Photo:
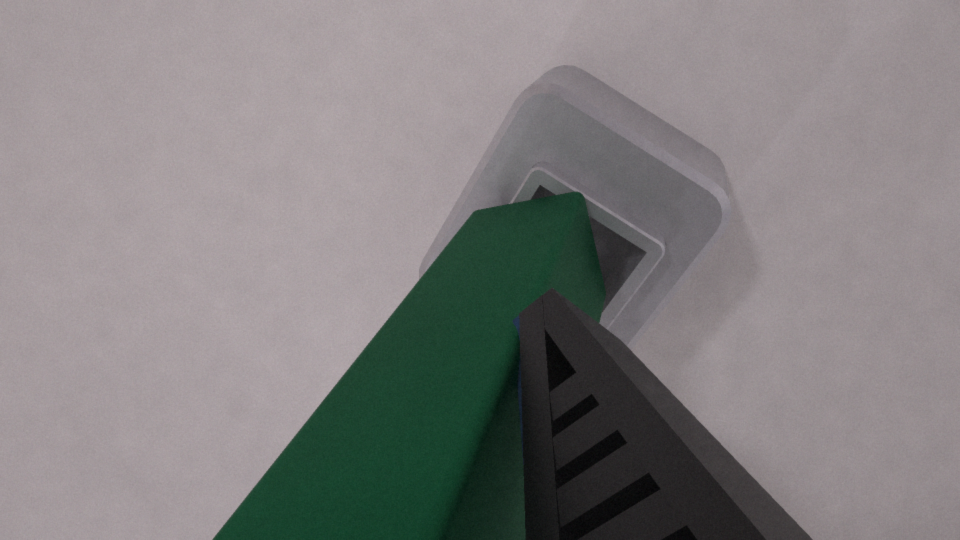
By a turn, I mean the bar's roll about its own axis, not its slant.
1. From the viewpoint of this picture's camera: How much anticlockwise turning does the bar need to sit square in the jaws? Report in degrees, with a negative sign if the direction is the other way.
30
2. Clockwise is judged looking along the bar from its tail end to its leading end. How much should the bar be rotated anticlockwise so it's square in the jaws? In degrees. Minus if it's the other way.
30
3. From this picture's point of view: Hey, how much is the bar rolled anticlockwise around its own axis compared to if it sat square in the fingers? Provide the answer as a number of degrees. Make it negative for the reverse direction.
-30
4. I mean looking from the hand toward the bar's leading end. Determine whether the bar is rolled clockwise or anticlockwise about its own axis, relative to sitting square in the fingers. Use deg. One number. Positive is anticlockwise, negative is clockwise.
-30
